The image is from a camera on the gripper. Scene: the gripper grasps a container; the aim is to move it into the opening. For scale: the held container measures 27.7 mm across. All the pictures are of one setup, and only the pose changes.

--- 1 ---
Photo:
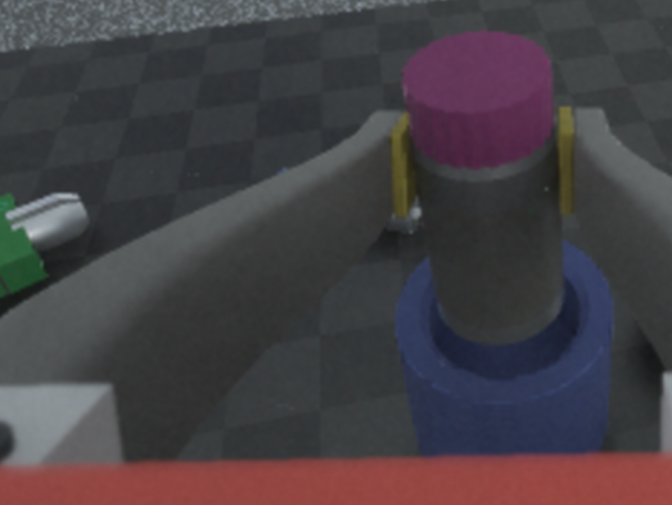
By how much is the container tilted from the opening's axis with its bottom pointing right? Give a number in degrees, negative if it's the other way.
1.5

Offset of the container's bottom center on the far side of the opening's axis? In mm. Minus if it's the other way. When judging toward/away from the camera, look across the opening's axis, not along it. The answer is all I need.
-8.0

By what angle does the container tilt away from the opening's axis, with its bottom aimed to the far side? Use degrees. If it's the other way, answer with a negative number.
-1.1

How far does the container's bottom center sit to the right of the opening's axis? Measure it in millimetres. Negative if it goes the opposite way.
-0.6
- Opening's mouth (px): [504, 305]
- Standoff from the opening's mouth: 12.1 mm

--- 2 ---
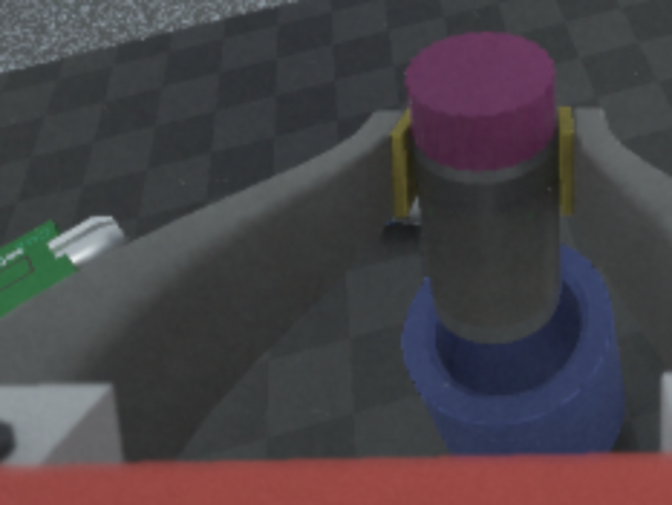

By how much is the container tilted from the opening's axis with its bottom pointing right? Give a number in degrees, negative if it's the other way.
-8.9

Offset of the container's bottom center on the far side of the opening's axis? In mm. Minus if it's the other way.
-6.1

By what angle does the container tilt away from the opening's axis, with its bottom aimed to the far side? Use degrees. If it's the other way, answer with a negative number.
-4.8
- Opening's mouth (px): [506, 320]
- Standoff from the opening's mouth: 19.4 mm

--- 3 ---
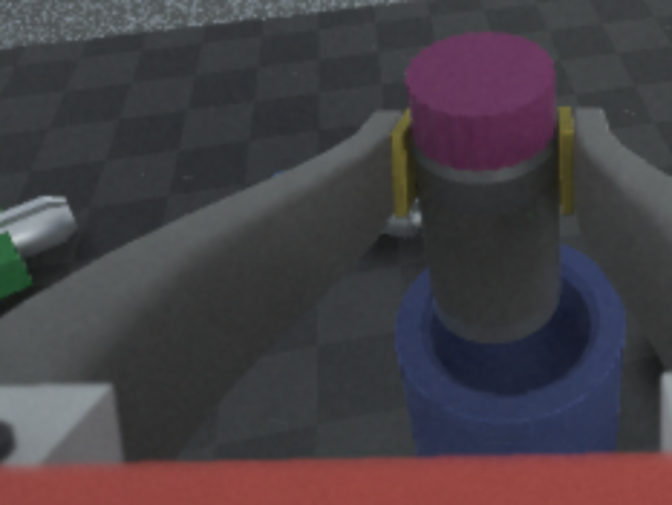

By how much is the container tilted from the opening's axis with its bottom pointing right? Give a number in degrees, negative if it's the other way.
0.1

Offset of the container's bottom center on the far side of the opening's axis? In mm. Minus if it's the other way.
1.0

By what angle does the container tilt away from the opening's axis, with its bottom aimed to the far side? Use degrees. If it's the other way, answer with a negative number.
0.1

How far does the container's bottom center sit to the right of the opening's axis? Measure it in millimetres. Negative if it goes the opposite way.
-2.6
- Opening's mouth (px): [510, 317]
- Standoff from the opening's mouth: 6.1 mm

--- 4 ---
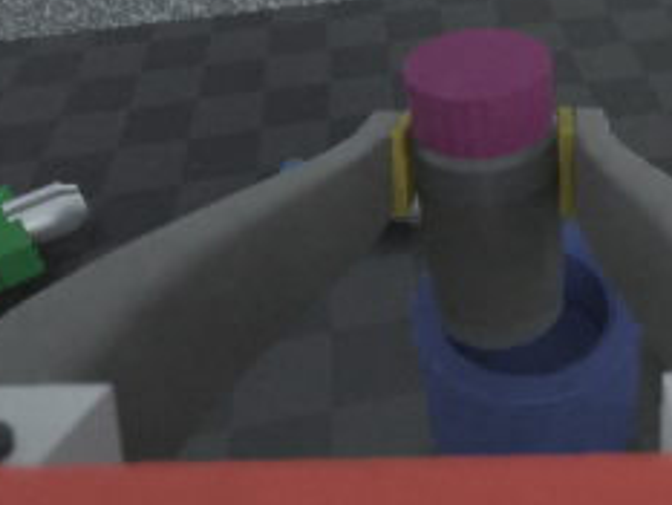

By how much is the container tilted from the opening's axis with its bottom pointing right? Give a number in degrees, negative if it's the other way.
1.0

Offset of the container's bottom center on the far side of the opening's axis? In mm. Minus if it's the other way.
-3.6

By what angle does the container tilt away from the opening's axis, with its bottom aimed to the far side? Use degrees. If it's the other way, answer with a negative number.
-4.8

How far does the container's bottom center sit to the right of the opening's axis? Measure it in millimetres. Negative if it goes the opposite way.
-6.0
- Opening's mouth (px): [527, 300]
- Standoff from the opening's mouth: 3.4 mm

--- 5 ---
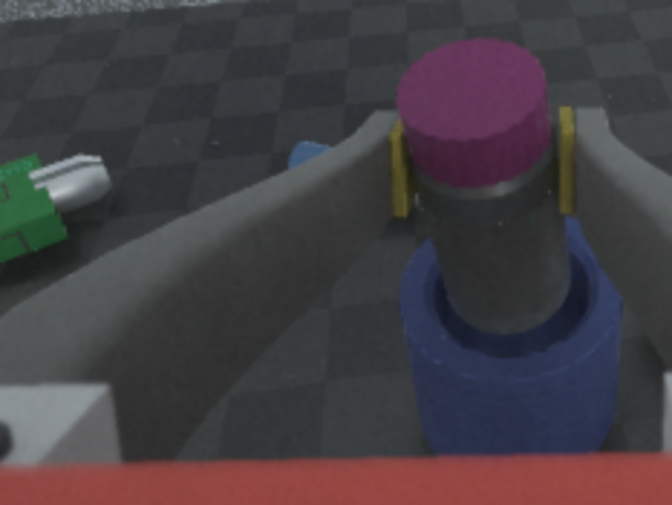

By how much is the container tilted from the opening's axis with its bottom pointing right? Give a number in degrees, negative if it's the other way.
4.5

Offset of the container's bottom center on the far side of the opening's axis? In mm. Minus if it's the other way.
-2.5

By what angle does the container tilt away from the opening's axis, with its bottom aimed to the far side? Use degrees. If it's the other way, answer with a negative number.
6.5

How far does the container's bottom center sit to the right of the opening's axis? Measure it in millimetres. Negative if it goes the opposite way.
-0.4
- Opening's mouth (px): [511, 283]
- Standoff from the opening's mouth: 2.9 mm

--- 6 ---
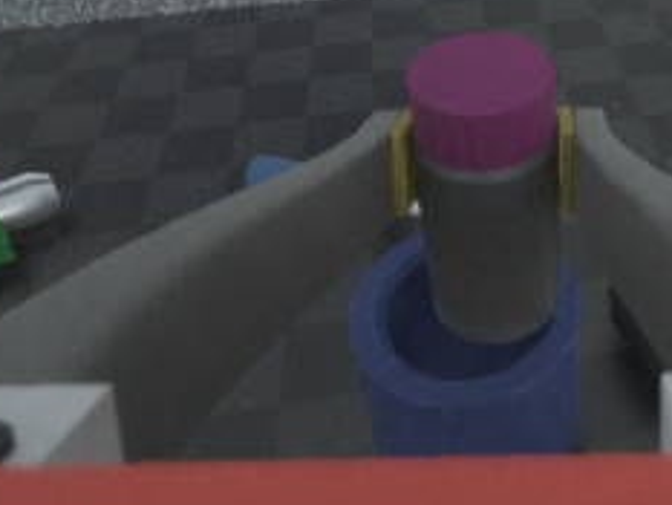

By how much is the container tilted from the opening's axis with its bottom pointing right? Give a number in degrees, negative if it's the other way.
0.0

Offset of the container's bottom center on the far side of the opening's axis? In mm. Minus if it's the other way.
-1.6

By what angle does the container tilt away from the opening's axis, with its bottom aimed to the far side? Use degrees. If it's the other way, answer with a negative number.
0.0

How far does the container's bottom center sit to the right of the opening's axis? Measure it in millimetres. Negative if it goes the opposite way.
7.0
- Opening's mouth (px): [465, 303]
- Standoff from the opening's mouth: 2.7 mm

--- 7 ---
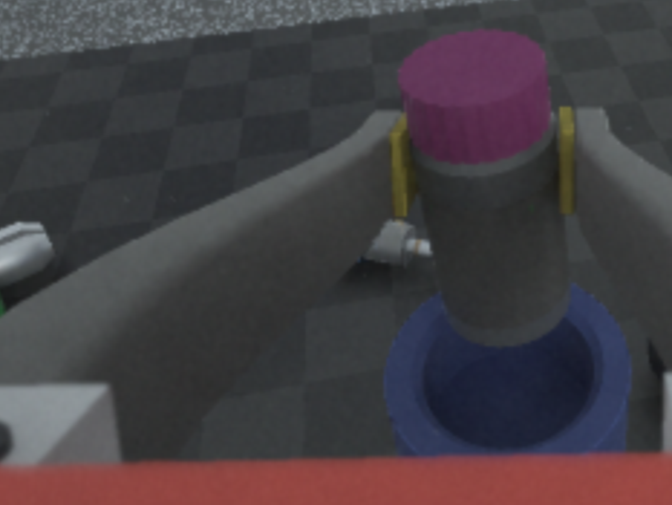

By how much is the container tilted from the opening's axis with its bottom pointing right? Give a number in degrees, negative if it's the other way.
3.6

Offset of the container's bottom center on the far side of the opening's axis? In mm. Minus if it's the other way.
12.2

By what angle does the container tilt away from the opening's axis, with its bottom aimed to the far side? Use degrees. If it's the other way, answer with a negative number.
-3.3

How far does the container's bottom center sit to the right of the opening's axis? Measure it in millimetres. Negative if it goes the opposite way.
0.9
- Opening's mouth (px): [508, 363]
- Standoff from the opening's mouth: 4.6 mm

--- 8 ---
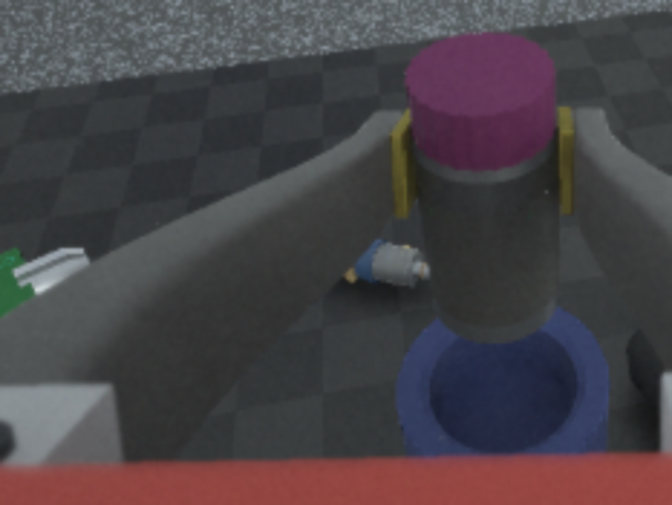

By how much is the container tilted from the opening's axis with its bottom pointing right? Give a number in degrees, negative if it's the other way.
0.0

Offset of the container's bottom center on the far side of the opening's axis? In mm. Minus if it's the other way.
0.0

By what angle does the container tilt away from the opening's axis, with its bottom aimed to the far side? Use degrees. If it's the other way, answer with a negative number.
0.0

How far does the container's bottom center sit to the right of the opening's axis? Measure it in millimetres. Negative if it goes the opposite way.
0.0
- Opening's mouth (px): [503, 378]
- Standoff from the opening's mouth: 29.5 mm
